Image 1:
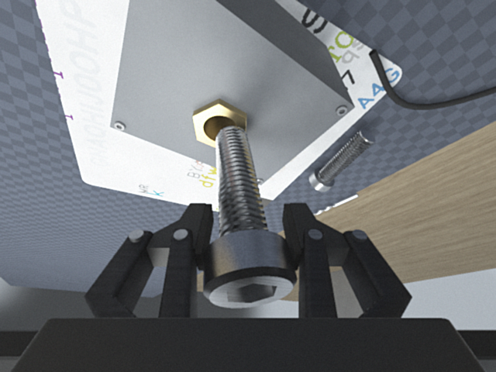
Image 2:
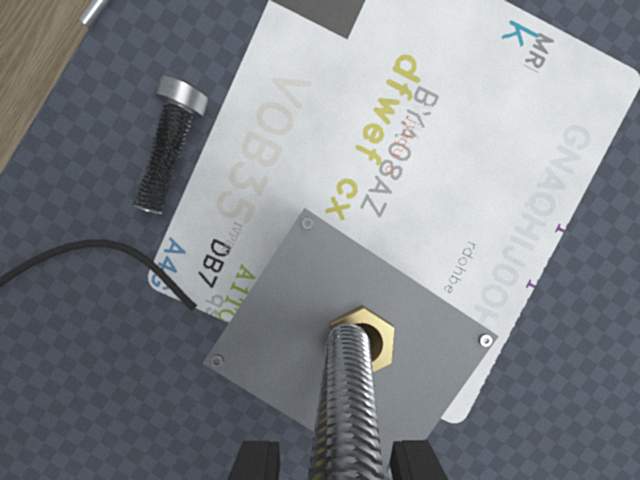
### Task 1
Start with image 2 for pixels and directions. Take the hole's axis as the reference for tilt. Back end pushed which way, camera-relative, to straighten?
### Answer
Toward the camera.

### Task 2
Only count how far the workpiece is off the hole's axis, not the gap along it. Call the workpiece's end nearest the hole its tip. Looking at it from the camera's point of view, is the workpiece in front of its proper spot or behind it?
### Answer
front

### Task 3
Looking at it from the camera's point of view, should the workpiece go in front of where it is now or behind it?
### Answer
behind

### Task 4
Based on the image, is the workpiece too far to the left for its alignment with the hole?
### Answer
Yes

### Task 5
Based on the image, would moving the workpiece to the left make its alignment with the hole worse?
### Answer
Yes

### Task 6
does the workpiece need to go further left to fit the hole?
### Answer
no

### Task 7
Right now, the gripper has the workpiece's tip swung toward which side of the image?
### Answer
Right
